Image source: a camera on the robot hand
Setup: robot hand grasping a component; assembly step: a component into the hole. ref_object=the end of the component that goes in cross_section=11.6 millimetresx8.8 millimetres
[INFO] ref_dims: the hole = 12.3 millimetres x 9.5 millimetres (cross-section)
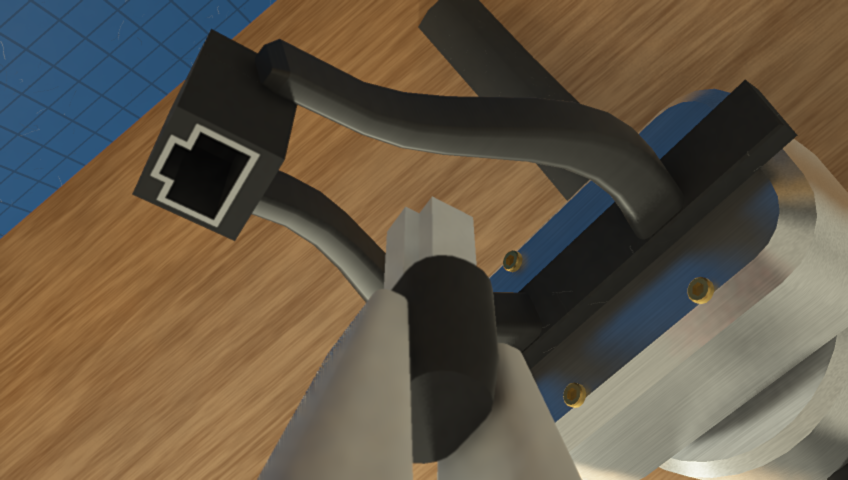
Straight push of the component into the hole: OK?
Not yet. Shift the component 31 mm left and 2 mm toward the camera. Then guide it straight in.
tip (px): (430, 235)
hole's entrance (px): (207, 177)
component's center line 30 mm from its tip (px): (431, 393)
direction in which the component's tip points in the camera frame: [0.00, -0.60, 0.80]
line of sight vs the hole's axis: 35.3°
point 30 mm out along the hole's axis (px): (156, 326)
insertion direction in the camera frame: [0.00, -0.60, 0.80]
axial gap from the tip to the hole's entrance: 2 mm
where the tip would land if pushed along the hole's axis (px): (430, 226)
